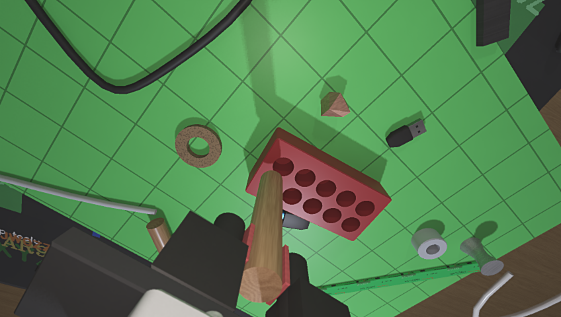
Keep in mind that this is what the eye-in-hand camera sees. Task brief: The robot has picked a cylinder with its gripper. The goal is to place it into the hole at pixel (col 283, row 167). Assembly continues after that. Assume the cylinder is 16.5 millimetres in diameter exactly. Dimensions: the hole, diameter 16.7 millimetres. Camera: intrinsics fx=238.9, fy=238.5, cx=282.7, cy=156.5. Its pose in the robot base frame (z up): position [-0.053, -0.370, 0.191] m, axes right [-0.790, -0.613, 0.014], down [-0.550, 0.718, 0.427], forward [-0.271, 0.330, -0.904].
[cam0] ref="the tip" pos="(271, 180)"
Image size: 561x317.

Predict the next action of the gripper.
Swing the cylinder's back end 7 deg farther from the camera, pivoting on its tip. Move the cylinder 8.7 mm right and 4.2 mm closer to the camera. Then slide it straight in.

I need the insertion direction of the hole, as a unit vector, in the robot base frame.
[0.00, 0.00, -1.00]

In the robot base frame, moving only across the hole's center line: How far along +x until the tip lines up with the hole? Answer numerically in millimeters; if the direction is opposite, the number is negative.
-4.5

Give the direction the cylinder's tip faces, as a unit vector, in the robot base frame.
[-0.09, 0.09, -0.99]

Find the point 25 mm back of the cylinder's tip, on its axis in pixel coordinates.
(269, 196)

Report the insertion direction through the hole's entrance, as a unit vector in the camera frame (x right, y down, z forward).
[-0.01, -0.43, 0.90]

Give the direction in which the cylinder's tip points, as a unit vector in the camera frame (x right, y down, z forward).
[0.00, -0.31, 0.95]

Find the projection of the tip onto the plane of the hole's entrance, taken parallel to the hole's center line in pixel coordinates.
(272, 171)
